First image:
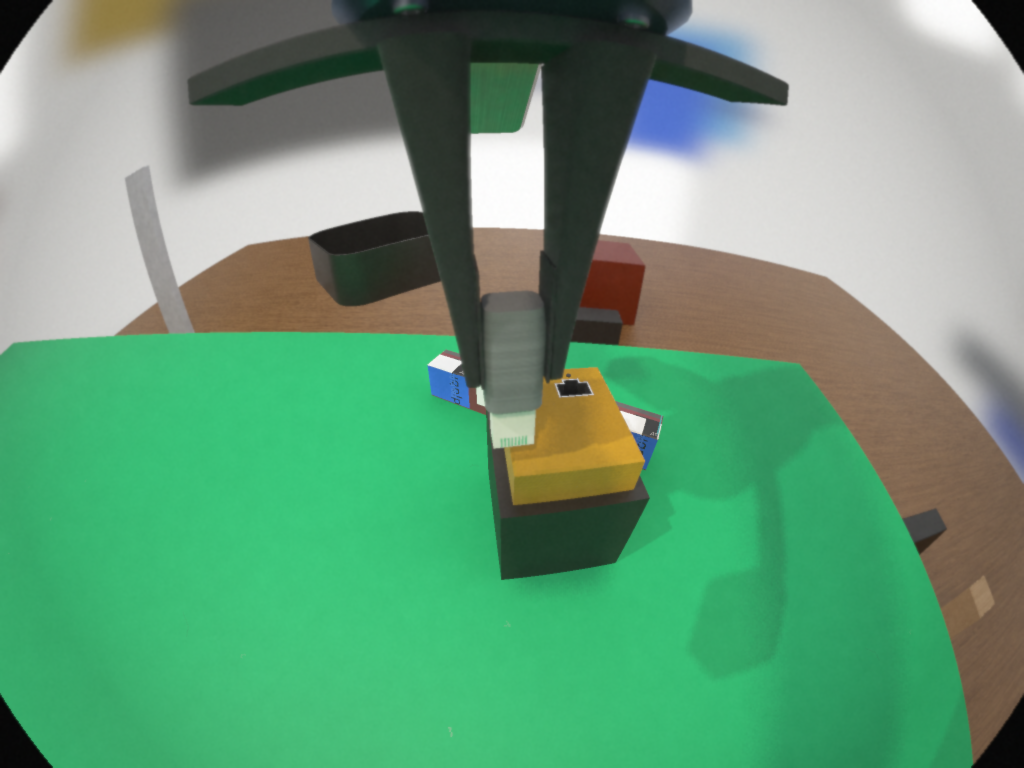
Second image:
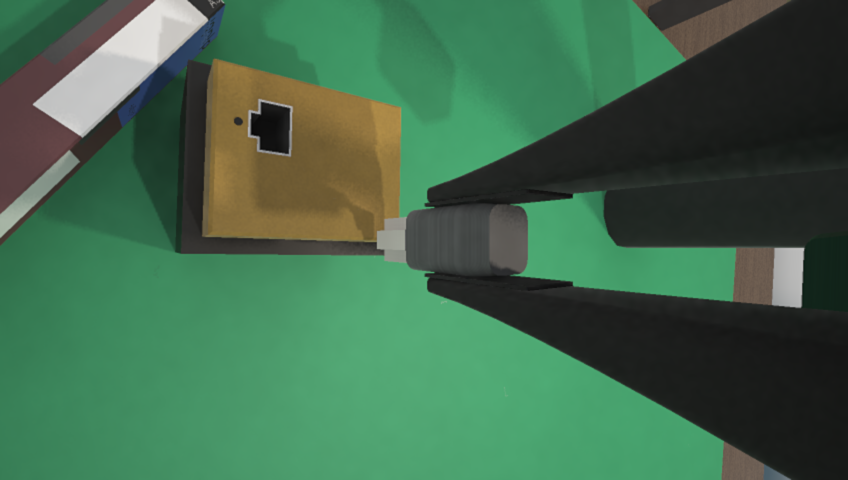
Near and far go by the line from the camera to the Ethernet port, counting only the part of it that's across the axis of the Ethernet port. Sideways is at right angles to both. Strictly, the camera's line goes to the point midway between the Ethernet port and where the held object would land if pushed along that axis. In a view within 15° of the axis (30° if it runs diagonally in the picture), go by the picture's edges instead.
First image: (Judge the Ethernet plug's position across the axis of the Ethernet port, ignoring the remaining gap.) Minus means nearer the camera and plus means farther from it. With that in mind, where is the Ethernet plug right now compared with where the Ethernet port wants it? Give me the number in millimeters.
-37.4 mm

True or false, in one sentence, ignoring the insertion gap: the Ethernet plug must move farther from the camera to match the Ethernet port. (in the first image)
True, it must move farther from the camera.

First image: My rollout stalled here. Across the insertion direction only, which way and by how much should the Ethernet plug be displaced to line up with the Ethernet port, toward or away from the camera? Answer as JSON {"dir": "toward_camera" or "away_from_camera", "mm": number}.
{"dir": "away_from_camera", "mm": 37.4}

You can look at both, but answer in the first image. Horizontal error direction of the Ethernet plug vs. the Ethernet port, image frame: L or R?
L

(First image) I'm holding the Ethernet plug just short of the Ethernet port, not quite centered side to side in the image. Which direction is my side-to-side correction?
Rightward.
